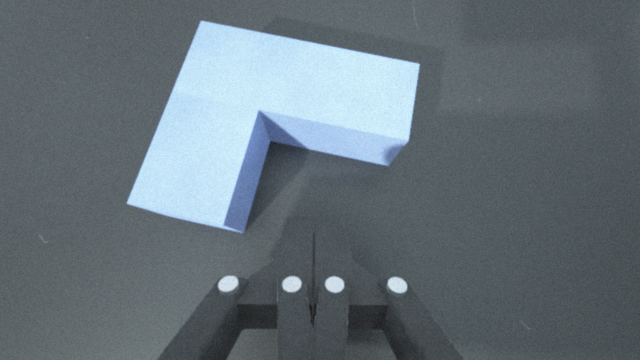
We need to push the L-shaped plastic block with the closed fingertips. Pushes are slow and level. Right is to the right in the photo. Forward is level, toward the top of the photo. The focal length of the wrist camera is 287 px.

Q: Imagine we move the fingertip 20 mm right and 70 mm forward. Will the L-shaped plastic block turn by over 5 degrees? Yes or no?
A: Yes
